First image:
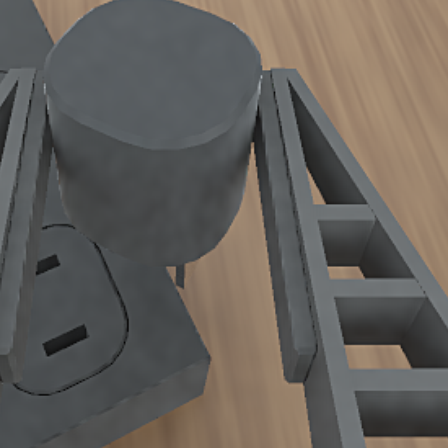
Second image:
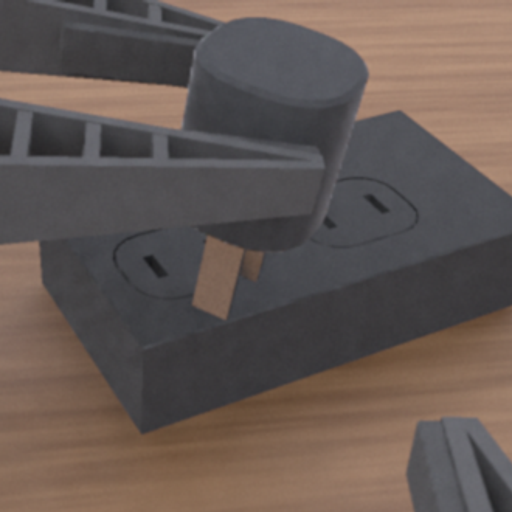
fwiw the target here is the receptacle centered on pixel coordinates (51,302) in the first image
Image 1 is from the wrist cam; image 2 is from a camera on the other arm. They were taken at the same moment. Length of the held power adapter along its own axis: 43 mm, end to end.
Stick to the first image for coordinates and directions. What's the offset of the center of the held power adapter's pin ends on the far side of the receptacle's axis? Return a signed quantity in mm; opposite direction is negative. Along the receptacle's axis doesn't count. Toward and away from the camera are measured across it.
3

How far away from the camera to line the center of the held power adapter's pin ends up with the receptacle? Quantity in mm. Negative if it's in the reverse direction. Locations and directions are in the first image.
-3

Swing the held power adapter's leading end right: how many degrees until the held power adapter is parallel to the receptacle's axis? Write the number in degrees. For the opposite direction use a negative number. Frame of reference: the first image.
1

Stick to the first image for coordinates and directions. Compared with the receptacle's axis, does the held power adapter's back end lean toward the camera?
No

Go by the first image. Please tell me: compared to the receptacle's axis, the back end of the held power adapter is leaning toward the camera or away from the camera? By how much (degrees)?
Away, 7 degrees

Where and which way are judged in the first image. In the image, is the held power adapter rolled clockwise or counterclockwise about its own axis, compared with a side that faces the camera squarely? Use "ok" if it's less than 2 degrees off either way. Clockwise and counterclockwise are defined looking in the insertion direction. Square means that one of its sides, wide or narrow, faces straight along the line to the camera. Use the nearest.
Clockwise

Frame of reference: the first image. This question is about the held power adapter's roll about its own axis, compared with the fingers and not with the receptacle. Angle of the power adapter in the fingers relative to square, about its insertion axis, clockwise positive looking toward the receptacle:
+29°

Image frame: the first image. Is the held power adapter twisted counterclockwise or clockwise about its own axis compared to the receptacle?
Counterclockwise

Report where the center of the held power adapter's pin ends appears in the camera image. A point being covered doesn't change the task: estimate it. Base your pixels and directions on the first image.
x=153, y=254

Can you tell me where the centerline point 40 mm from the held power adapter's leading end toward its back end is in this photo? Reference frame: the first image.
x=153, y=80

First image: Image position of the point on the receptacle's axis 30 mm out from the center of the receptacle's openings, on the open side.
x=27, y=217

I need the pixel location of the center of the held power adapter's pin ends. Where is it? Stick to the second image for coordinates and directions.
x=226, y=292

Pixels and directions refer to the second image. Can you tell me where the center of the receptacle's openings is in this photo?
x=186, y=257

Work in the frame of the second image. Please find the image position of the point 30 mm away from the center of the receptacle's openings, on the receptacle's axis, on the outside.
x=193, y=111

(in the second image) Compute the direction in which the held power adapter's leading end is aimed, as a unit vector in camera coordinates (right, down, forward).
[-0.16, 0.72, 0.68]

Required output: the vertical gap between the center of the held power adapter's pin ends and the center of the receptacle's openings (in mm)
5 mm

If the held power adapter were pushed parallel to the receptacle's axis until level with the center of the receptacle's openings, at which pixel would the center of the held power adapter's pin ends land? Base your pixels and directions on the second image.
x=224, y=314

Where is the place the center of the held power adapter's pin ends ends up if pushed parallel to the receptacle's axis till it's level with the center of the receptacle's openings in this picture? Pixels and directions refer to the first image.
x=153, y=266
